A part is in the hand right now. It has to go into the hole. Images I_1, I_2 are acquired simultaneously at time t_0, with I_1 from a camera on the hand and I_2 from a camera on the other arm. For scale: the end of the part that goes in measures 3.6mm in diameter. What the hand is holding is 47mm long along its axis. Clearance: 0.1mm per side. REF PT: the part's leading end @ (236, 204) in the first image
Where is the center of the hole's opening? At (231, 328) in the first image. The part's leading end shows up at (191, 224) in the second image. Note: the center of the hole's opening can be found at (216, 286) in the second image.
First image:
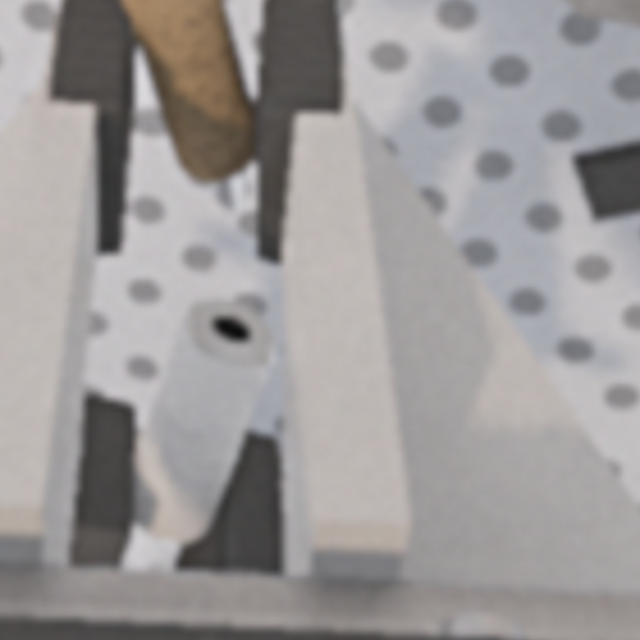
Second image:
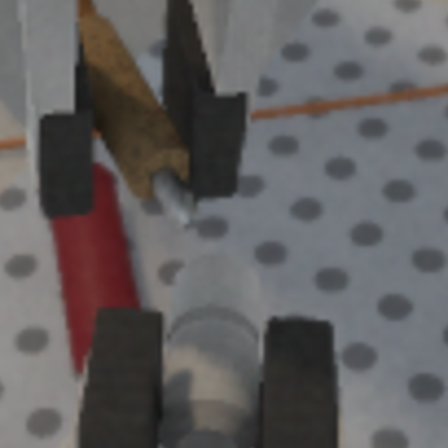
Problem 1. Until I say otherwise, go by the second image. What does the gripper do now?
Tilt the part's back end 29° right and 16° to the far side, pivoting on its tip. Shift the part 3.4 mm right and 1.4 mm to the near side. Then push it straight in.
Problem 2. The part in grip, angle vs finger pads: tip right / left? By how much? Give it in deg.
14° right
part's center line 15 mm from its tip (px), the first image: (202, 92)
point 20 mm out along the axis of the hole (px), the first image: (294, 155)
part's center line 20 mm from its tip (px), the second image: (120, 104)
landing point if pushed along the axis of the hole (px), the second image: (184, 294)
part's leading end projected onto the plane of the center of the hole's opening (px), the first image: (197, 311)
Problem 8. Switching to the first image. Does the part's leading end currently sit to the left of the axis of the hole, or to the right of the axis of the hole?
left
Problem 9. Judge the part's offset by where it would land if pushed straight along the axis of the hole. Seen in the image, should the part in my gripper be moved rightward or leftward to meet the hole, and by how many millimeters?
Rightward, 3.6 mm
